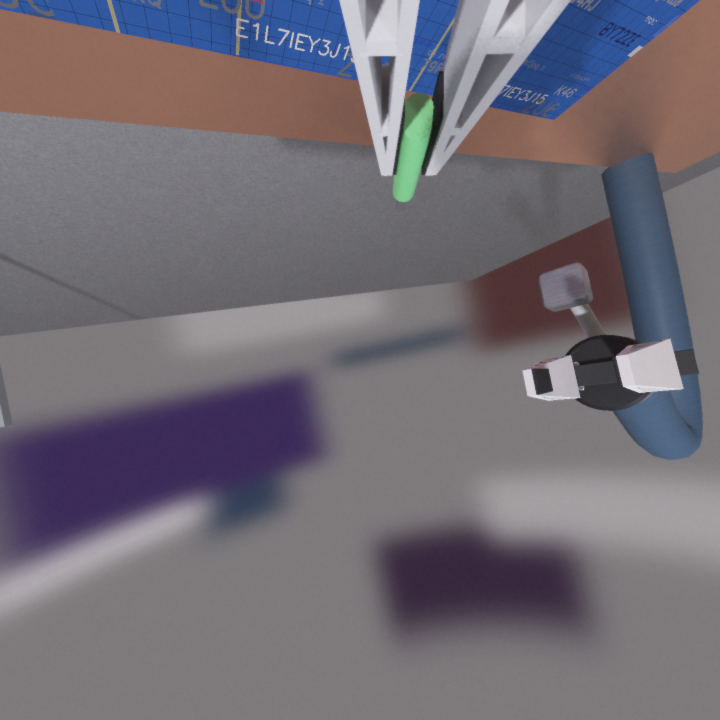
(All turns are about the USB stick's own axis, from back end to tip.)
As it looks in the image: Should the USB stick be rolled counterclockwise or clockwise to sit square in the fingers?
counterclockwise

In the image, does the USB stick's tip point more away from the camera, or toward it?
away
